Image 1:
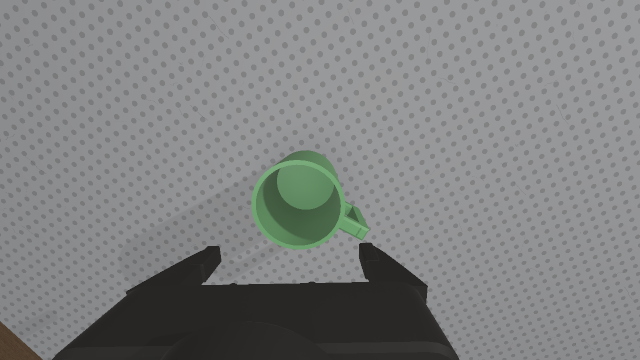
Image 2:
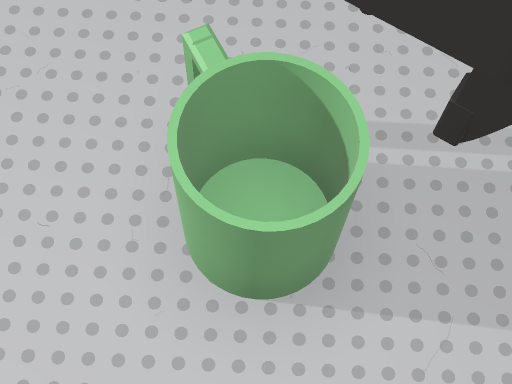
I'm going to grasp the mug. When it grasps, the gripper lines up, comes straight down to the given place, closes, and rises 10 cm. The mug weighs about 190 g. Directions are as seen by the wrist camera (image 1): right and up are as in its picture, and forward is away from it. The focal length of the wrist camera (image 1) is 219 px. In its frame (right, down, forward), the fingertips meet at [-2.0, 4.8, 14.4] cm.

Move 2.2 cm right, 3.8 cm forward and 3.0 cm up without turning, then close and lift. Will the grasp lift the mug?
No.

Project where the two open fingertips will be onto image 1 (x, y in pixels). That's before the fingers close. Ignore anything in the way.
[267, 202] and [377, 200]

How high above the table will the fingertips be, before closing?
7.3 cm

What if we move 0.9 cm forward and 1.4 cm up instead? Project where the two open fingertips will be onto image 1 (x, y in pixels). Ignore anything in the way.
[227, 229] and [356, 227]

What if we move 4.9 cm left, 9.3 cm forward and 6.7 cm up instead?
[214, 163] and [298, 161]

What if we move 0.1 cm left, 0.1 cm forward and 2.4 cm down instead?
[219, 289] and [356, 287]

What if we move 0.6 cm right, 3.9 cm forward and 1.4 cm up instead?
[248, 222] and [357, 219]
